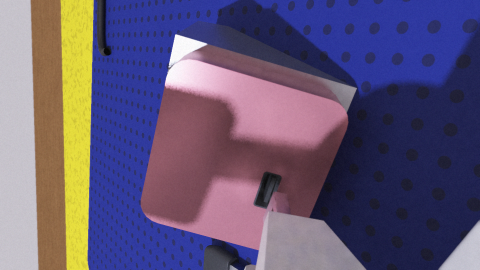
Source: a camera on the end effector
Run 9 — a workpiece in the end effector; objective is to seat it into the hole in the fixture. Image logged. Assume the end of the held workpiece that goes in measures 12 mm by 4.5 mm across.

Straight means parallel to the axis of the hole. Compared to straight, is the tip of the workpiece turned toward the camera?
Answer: Yes
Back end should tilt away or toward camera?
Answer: toward
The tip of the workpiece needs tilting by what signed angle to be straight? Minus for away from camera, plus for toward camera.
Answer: -11°
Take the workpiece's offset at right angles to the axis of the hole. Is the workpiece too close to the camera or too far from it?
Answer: Too far
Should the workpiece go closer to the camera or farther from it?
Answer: Closer
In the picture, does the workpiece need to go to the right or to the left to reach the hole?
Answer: It needs to go to the left.
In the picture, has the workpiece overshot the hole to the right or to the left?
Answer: It has overshot to the right.
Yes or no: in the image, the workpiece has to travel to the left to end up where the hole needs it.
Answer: Yes
